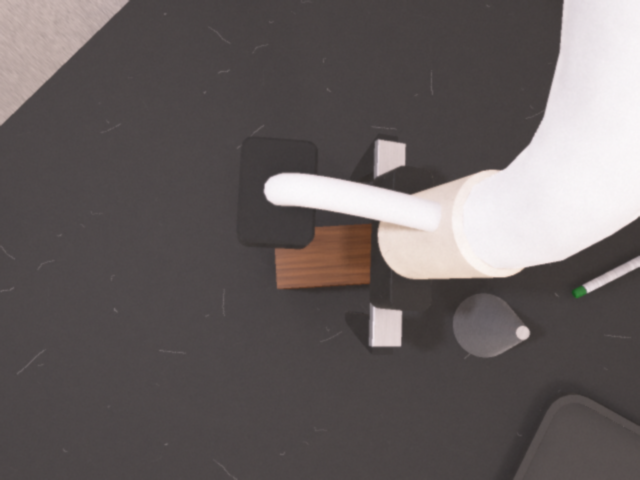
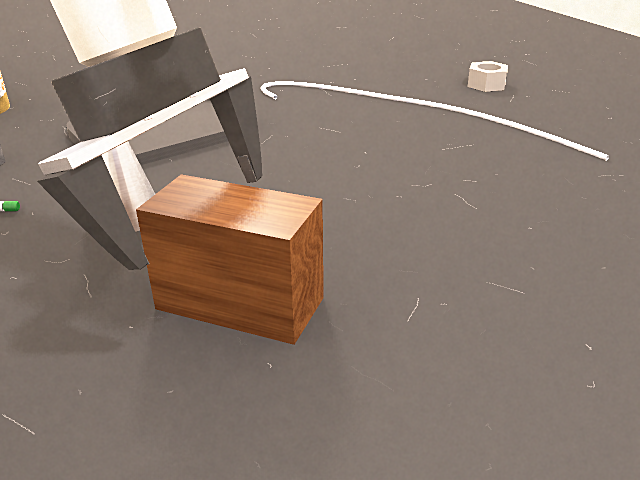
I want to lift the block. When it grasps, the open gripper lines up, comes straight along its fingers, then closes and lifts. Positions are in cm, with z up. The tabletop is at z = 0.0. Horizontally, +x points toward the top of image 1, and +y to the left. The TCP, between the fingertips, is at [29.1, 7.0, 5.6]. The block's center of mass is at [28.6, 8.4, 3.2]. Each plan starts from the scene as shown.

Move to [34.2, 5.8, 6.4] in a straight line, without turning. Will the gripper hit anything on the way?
Yes

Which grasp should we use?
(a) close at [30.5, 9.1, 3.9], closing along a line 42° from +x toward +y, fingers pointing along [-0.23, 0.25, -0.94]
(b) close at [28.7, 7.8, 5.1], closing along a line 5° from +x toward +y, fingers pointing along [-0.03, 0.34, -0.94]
(b)

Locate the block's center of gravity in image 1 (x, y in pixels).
[333, 258]

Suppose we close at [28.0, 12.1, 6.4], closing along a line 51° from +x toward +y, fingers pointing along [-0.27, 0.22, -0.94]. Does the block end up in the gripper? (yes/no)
no

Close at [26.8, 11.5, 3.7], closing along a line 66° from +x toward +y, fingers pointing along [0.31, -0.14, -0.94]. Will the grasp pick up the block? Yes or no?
No

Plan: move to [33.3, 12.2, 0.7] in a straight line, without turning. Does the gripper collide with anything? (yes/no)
yes

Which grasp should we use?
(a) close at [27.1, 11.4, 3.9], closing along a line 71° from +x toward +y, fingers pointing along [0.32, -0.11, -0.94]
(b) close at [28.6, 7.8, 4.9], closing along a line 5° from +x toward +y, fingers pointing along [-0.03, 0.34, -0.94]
(b)

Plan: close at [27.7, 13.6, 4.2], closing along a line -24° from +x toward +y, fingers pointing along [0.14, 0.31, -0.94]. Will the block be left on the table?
Yes.

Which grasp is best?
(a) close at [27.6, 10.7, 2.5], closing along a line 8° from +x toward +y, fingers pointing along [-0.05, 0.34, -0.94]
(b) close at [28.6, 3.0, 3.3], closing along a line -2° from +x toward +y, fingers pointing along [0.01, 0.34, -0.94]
(a)

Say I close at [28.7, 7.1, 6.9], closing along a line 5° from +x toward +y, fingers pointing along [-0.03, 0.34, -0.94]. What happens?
The fingers miss it, and close on air.
